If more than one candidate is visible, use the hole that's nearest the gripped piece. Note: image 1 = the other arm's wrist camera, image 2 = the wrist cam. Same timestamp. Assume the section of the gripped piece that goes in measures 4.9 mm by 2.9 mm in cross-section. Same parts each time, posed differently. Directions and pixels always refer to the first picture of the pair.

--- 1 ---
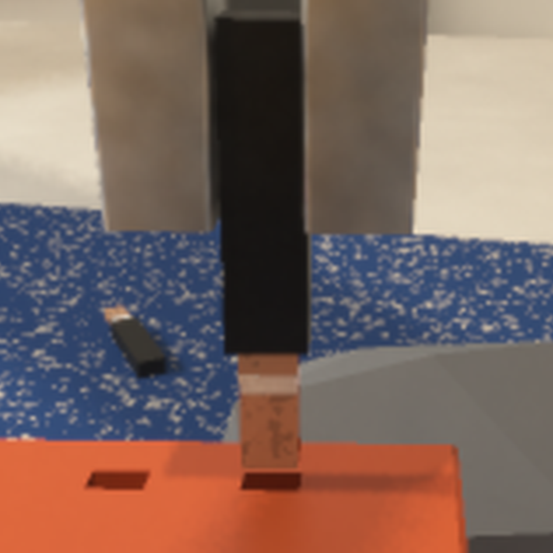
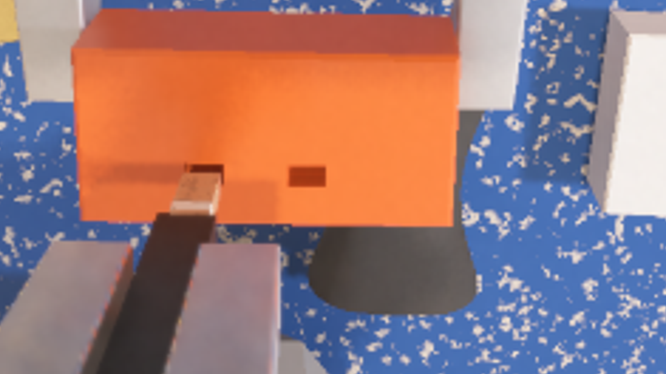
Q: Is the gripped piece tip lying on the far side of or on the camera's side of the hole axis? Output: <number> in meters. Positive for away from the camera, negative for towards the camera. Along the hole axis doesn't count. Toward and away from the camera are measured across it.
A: 0.000
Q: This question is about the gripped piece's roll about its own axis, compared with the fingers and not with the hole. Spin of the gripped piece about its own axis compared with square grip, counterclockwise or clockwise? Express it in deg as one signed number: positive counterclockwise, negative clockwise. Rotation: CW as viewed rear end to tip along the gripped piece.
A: 0
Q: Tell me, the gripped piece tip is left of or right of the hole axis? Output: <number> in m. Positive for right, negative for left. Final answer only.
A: 0.000
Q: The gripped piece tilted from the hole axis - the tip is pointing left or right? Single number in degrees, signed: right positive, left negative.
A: 0
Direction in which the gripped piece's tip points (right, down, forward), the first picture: [-0.02, 0.96, 0.26]
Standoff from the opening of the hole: 0.002 m

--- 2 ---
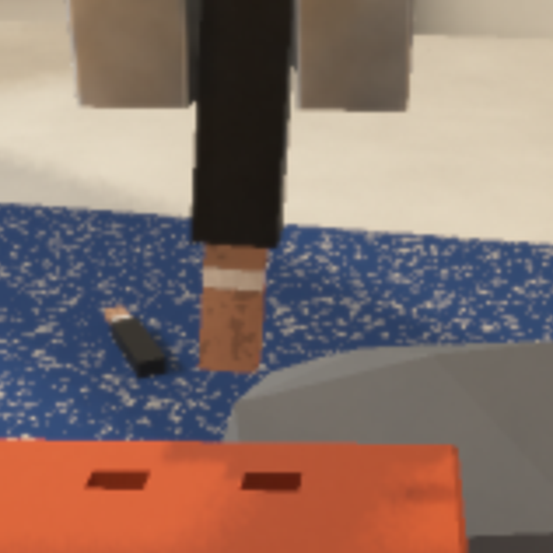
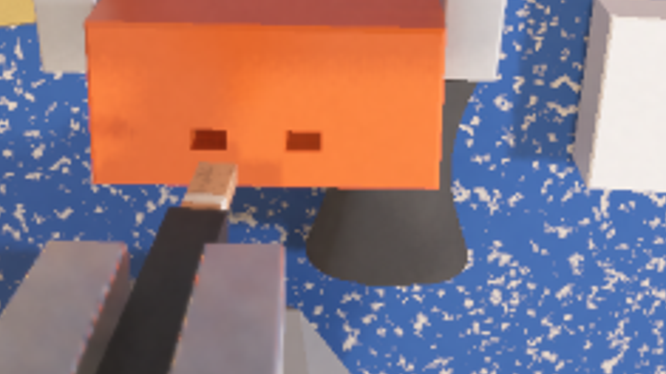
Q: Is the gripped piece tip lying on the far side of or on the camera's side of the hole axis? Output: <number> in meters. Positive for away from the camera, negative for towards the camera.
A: -0.001
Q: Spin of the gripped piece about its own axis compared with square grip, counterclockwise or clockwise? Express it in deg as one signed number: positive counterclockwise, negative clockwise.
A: 0
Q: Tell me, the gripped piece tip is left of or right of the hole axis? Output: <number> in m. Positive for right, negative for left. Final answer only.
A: -0.003
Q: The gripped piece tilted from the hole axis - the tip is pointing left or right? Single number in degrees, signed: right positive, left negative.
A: -4
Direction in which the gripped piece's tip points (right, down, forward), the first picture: [-0.08, 0.98, 0.20]
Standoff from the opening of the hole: 0.012 m

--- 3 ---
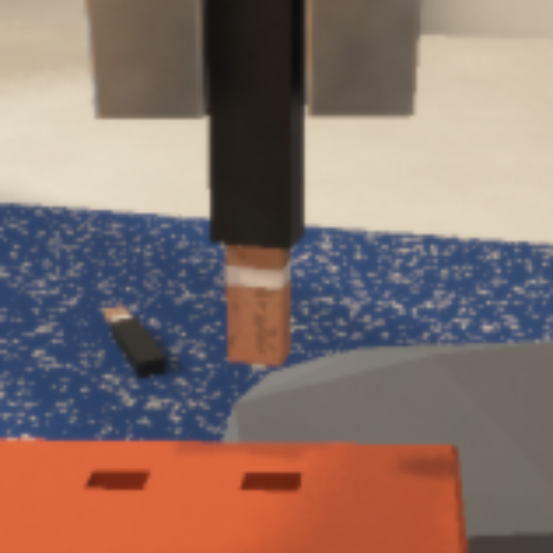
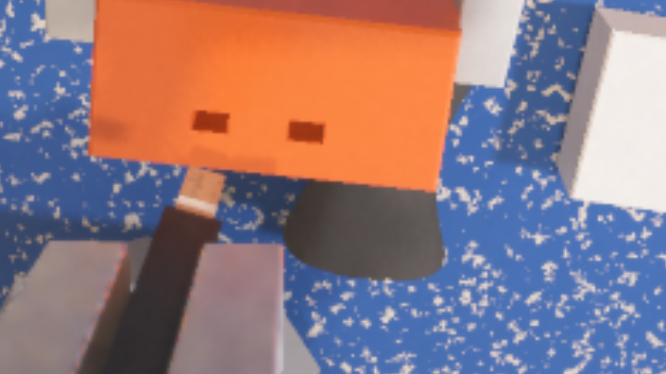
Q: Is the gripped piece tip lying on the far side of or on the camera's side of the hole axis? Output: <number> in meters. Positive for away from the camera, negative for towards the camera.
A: +0.003
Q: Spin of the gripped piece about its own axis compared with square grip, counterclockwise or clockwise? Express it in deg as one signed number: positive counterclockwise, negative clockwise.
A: -17
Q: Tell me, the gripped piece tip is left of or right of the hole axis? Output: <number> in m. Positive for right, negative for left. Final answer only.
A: -0.001
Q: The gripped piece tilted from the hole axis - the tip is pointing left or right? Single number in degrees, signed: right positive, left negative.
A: -1
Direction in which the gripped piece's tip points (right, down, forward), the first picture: [-0.02, 0.96, 0.26]
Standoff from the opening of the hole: 0.011 m

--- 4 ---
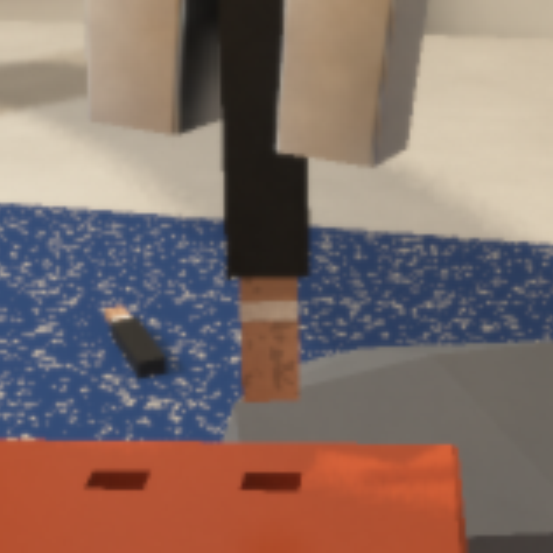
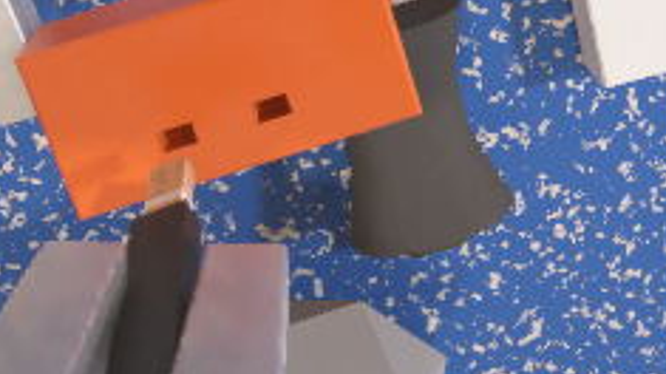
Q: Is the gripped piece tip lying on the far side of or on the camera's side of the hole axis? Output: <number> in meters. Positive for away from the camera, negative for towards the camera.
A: +0.001
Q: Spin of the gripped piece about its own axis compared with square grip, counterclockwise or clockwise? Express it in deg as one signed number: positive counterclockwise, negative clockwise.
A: +22
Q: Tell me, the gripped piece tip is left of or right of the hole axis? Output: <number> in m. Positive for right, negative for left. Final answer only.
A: 0.000
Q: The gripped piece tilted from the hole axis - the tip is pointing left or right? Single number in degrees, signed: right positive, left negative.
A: 0
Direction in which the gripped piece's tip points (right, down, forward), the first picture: [0.01, 0.99, 0.13]
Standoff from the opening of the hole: 0.008 m
